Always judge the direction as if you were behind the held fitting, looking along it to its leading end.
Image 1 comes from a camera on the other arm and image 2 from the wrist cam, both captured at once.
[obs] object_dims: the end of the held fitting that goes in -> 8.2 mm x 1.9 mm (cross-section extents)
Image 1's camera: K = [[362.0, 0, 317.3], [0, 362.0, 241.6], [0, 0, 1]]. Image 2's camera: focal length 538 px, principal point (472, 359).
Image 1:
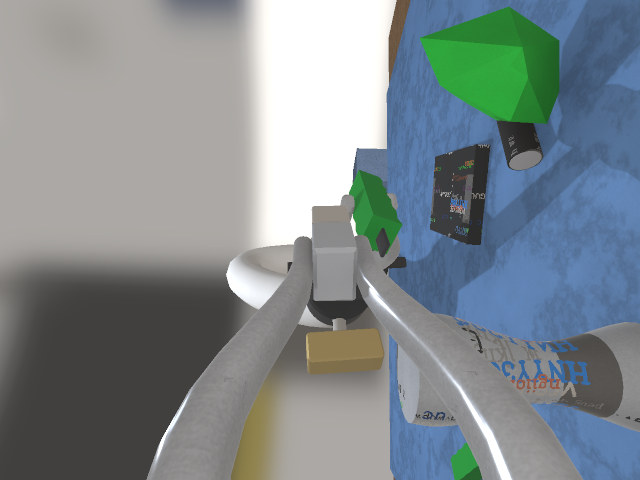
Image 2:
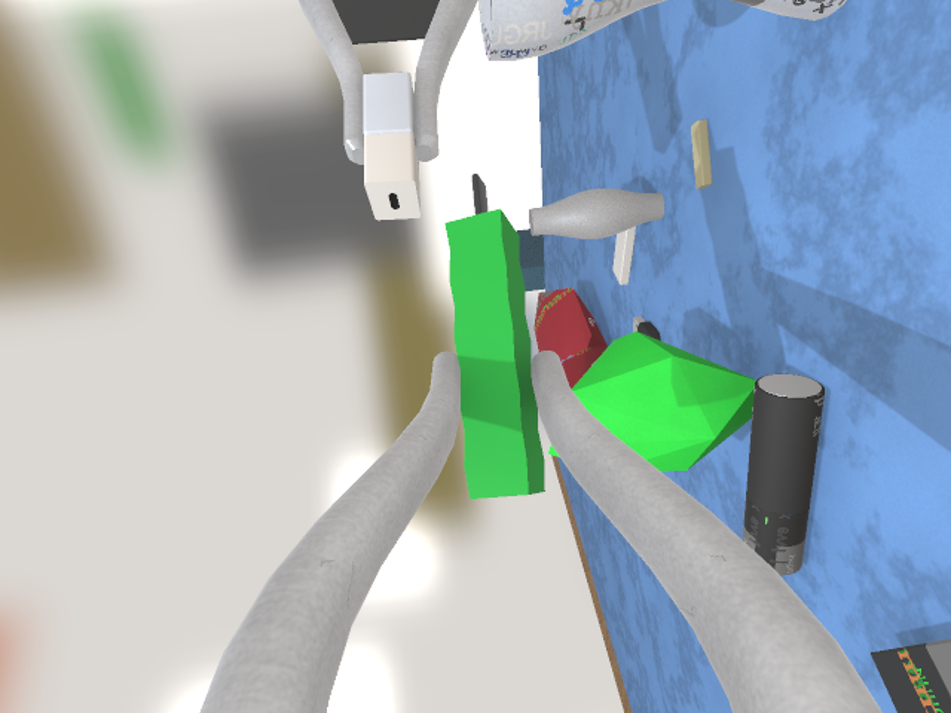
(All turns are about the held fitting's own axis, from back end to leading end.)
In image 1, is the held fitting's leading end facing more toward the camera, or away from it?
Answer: Toward

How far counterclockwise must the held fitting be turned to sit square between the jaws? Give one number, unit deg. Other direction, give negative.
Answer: -21
